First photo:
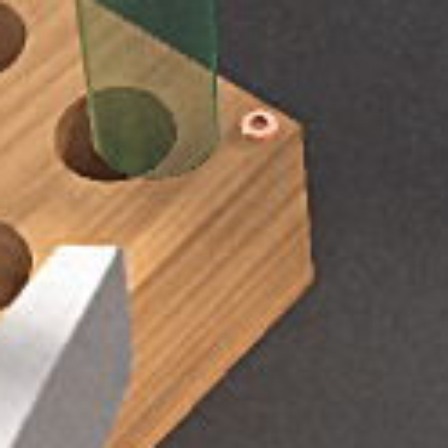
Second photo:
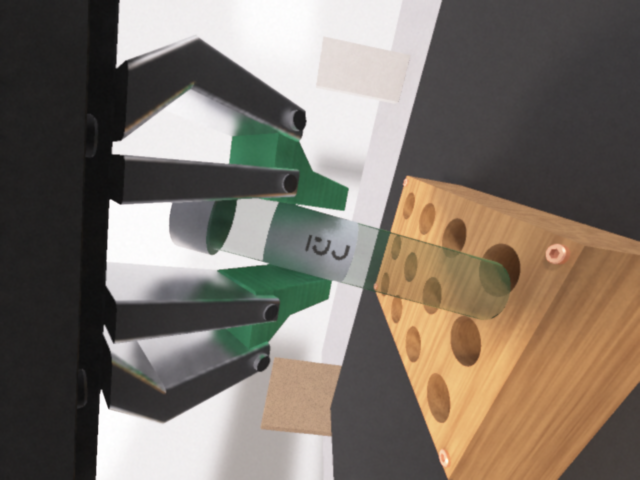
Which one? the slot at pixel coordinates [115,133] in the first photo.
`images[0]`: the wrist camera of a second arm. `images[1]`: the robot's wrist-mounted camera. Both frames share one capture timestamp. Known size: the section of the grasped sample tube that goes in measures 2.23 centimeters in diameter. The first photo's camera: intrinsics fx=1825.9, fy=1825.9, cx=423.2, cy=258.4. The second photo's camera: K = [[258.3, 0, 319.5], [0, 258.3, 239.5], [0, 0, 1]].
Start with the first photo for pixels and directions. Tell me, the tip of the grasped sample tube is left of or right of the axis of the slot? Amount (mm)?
Right, 7.2 mm

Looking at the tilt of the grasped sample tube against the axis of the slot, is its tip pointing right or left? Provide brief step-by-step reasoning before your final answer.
Tip at (156, 136)
20 mm back along its center line: (149, 52)
If it were straight, that would be at (143, 61)
The difference has a component of 7.3 px right
At about 6.0 px/mm, that's 7.3 / 6.0 = 1.2 mm
Its rear end leans asin(1.2 / 20) = 3° that way, so its tip points left
So: Left

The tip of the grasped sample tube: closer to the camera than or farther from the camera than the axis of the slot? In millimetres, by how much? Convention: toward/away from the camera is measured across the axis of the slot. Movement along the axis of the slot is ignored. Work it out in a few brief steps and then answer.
The first photo: tip at (156, 136), slot at (115, 133)
The second photo: tip at (487, 290), slot at (497, 269)
Let g be the gap along the axis, d the offset away from the first photo's camera, and s the offset to the right in the first photo
s ≈ 7.2 mm
In the first photo it looks -2.0 mm out along the axis: 0.65 g + 0.76 d - 0.01 s = -2.0
In the second photo it looks 8.2 mm across the axis (down is positive): -0.87 d - 0.49 s = 8.2
Solving: g = 12.8 mm, d = -13.5 mm
So: Closer, 13.5 mm
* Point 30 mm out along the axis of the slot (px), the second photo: (430, 259)
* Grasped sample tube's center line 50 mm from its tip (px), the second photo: (361, 255)
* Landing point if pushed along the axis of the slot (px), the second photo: (520, 295)
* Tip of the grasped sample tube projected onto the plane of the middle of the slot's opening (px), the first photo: (164, 182)

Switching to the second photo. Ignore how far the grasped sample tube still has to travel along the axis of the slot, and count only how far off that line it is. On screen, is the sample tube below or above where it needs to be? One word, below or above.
below

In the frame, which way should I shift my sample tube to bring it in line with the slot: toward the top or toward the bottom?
top
